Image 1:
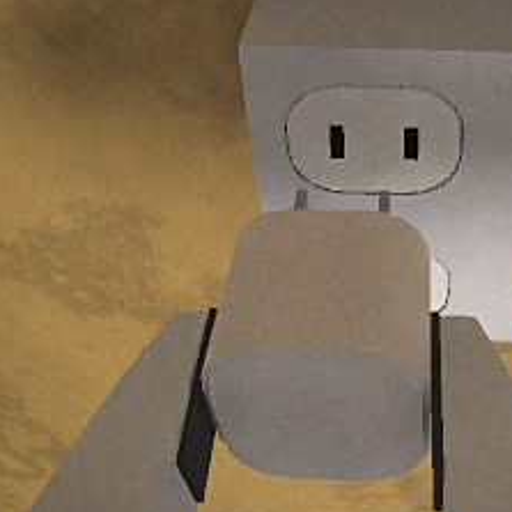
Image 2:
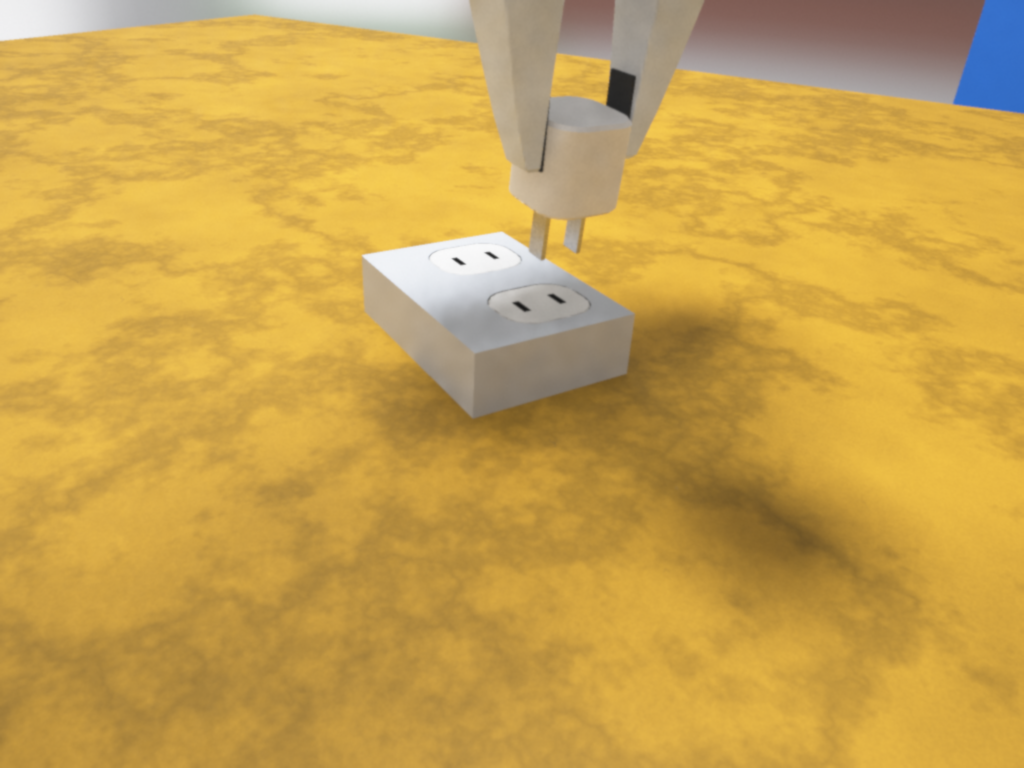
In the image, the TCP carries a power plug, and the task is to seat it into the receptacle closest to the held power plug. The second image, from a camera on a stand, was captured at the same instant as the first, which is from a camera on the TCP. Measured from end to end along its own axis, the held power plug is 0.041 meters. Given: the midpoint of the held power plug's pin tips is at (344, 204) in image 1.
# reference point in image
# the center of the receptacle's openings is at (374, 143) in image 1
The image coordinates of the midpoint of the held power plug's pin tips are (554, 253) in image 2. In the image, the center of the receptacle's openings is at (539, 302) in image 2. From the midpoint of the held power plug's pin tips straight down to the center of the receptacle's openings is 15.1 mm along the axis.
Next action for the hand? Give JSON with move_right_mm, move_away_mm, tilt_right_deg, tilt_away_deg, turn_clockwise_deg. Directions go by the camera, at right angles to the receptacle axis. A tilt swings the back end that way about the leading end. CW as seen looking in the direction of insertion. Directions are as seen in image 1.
{"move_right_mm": 4.0, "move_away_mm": -0.2, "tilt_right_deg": 1, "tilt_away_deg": 5, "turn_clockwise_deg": 2}
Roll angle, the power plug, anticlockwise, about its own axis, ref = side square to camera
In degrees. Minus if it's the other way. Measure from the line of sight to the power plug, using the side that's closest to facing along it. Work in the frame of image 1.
9
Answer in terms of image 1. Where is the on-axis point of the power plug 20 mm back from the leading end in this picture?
(332, 297)
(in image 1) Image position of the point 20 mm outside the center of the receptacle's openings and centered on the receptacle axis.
(368, 228)
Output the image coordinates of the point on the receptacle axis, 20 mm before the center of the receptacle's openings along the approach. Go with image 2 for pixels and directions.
(543, 239)
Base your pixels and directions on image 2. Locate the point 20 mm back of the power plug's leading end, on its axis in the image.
(563, 187)
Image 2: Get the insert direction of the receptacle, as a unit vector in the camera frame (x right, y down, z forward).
[-0.05, 0.86, 0.50]
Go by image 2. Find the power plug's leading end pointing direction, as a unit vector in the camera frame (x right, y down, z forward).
[-0.10, 0.82, 0.56]
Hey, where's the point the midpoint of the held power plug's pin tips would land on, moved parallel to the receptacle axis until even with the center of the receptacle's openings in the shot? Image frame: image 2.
(550, 300)
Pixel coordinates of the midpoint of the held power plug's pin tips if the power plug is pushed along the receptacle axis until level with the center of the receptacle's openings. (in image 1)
(350, 142)
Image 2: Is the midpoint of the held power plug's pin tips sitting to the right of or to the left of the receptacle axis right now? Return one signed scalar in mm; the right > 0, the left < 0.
3.3
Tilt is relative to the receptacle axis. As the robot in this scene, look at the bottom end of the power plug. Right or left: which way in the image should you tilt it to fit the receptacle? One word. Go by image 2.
right
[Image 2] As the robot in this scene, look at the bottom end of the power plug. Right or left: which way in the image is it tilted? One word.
left
